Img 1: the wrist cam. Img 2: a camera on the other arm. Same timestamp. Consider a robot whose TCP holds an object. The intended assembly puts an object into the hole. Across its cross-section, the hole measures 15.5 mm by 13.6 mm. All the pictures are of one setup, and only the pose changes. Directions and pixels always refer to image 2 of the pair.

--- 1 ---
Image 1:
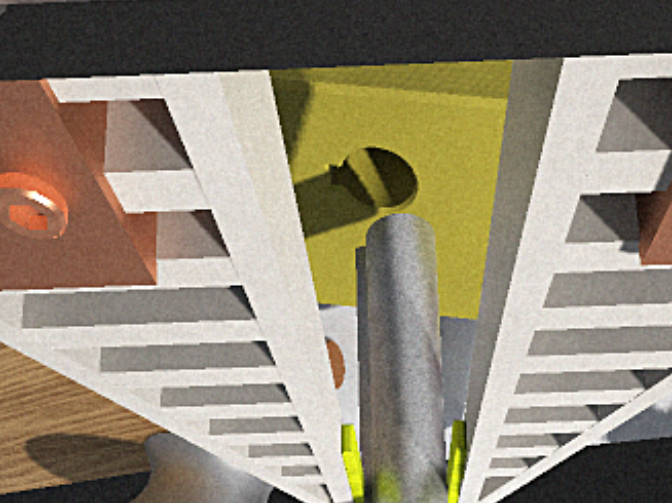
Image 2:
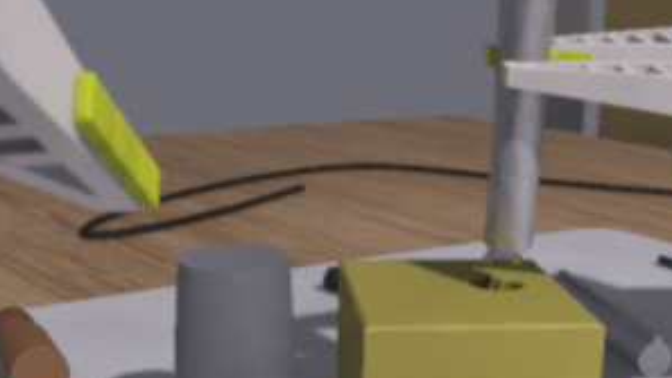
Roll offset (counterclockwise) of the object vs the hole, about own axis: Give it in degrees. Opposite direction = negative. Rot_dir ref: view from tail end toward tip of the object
24
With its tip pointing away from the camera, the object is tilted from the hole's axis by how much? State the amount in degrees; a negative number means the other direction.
9
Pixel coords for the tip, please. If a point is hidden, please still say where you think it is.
[507, 244]
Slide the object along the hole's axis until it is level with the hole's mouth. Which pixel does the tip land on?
[505, 289]
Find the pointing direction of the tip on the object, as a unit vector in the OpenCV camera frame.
[-0.06, 0.89, 0.44]

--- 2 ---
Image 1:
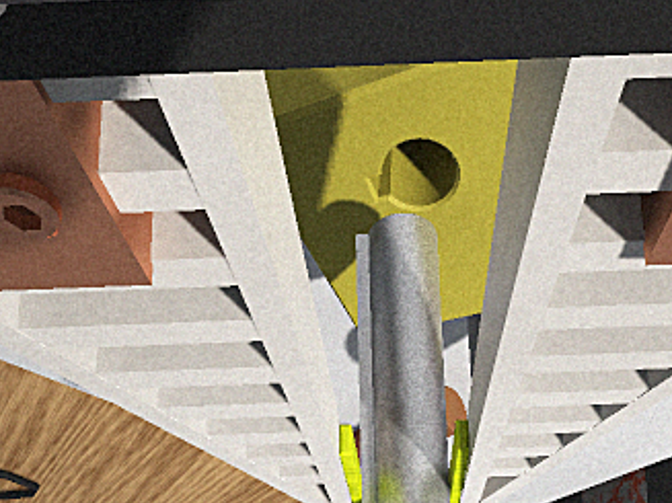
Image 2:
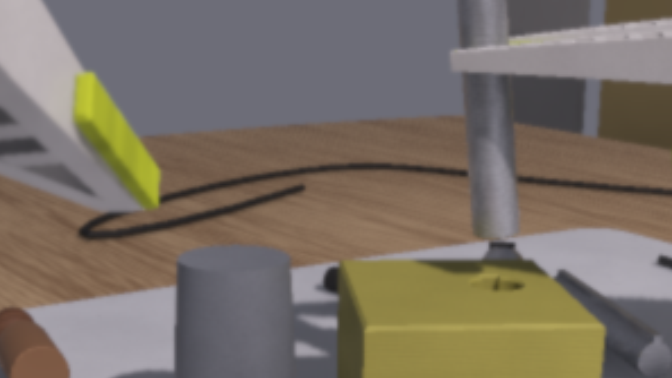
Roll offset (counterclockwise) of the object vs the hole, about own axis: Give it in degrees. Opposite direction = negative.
-18
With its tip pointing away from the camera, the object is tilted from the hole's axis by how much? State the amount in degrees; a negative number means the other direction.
2
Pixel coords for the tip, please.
[496, 233]
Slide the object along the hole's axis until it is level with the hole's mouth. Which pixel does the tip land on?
[493, 280]
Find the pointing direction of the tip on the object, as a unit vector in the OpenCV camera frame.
[0.08, 0.94, 0.33]

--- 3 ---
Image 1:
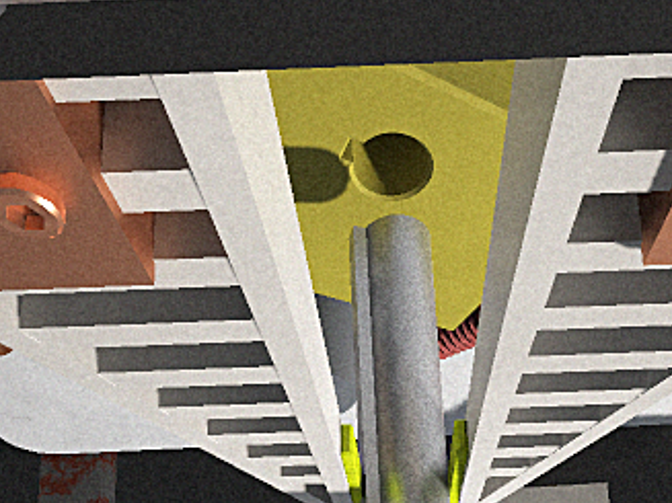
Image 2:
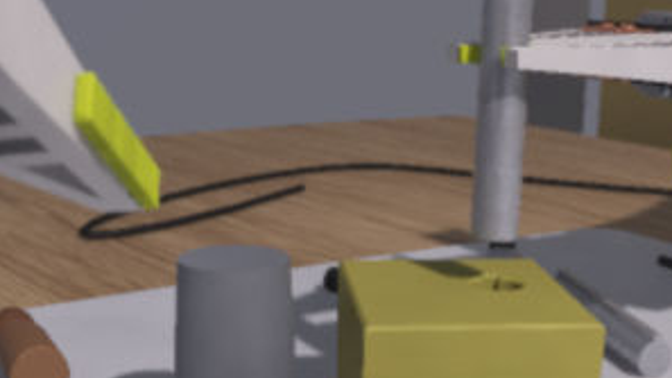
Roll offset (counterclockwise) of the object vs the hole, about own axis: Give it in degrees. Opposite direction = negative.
9
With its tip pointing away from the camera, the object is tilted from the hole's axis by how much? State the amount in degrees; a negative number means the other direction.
0
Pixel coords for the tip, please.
[493, 236]
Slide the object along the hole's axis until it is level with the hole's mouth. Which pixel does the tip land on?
[491, 284]
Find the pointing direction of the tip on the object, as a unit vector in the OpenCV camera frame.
[-0.05, 0.95, 0.30]

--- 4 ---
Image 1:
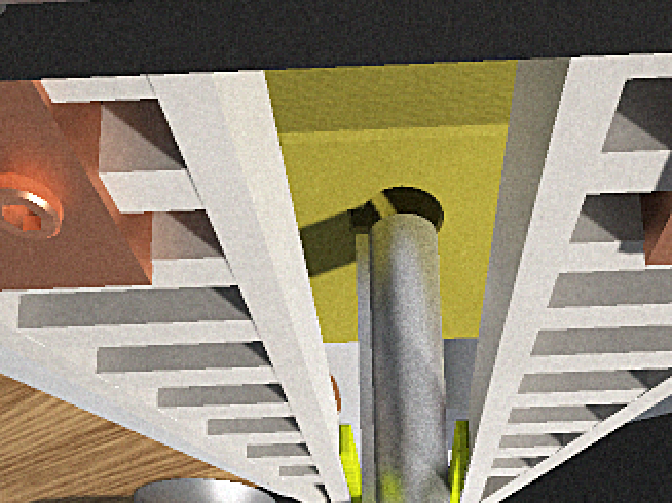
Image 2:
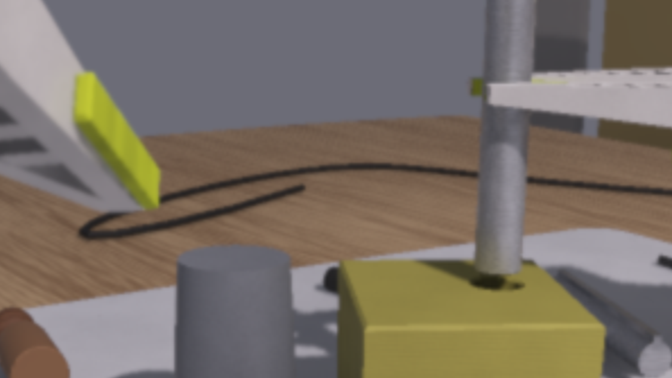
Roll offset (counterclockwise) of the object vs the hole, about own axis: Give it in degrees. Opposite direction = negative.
0
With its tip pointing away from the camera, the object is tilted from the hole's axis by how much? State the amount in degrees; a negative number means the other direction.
0
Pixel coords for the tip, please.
[497, 269]
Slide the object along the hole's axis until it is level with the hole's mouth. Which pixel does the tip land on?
[496, 283]
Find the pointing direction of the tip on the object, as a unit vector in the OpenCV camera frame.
[-0.04, 0.95, 0.30]

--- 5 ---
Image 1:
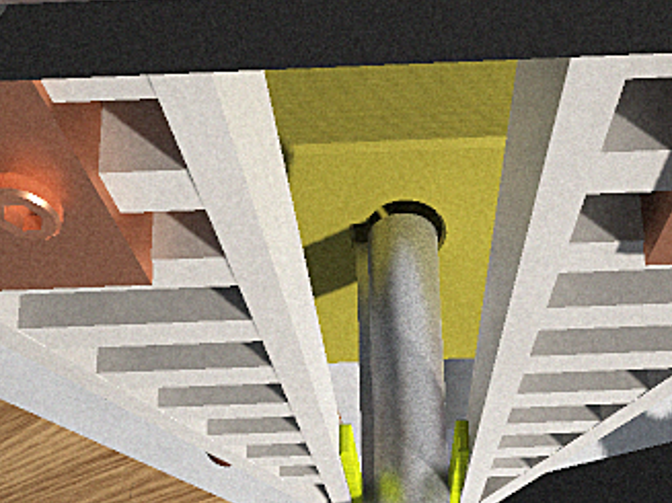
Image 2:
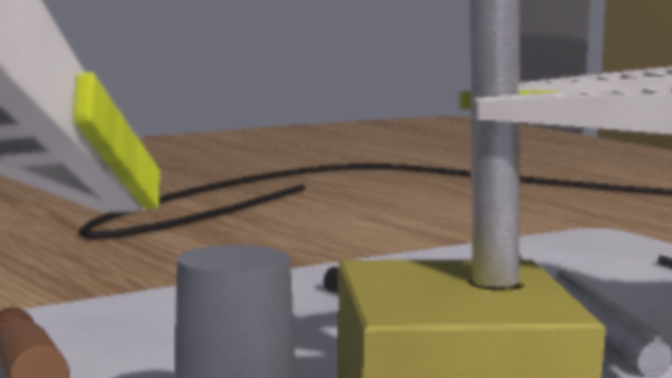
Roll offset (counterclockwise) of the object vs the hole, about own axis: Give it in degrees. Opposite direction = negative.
18
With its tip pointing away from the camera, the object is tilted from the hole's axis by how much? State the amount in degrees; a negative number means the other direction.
1
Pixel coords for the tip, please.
[495, 281]
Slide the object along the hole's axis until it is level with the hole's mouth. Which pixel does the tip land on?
[495, 283]
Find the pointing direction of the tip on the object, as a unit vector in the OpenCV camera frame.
[0.02, 0.95, 0.31]

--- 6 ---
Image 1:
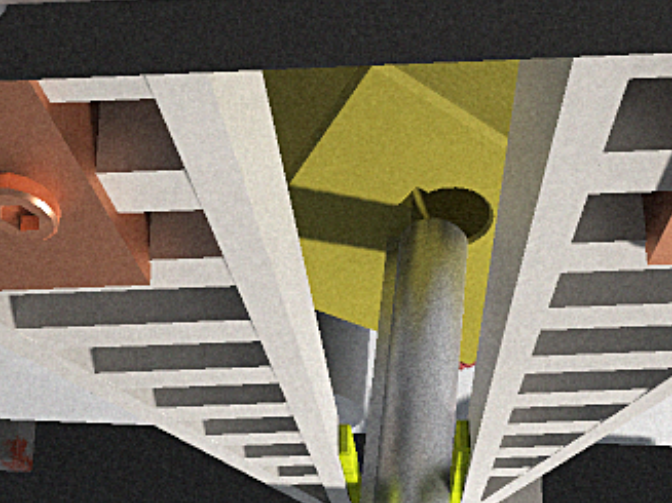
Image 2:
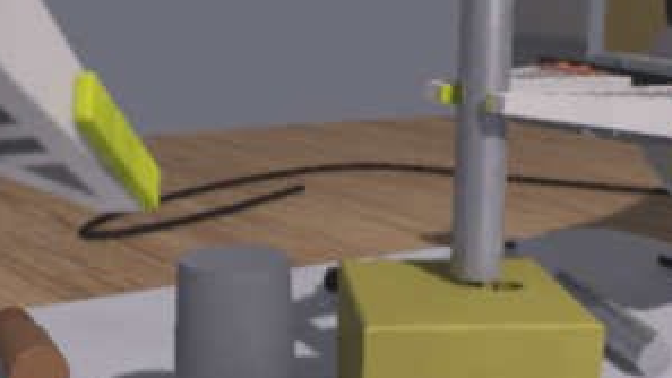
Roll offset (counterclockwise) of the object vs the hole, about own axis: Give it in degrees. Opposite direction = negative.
39
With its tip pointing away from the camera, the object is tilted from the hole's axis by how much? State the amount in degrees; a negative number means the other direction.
-7
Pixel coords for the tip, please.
[477, 278]
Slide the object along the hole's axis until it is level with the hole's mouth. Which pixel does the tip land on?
[477, 283]
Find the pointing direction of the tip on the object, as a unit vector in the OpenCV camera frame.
[-0.04, 0.98, 0.18]
